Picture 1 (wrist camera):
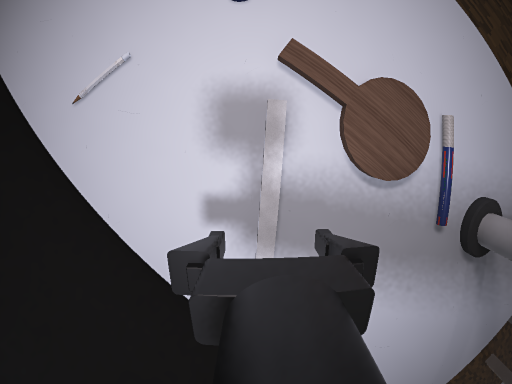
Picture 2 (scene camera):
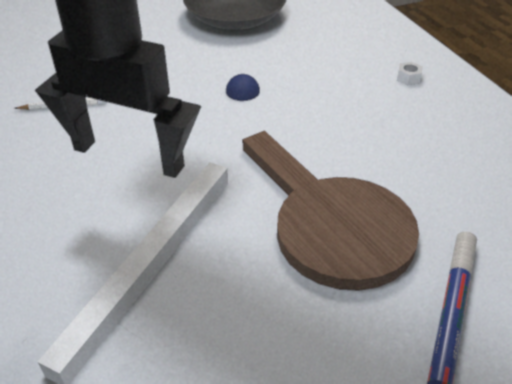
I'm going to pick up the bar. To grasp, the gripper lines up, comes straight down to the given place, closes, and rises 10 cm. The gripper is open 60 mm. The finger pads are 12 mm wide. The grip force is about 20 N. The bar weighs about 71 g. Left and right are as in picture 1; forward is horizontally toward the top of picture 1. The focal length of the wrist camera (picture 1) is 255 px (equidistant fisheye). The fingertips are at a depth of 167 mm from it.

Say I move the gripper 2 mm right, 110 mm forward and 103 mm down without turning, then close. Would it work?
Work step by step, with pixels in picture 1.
Open fingertips: (237, 101) and (295, 101)
Their height above the table: 4 mm
Way in: clear.
The fingers overlap it by 15 mm from their tips.
Width at the pads: 18 mm
Once gripped, the pads press on it head-on.
Weight: about 71 g
Center of mass: (268, 211), 112 mm horizontally from the middle of where it's gripped
The pads can hold that.
Answer: Yes.
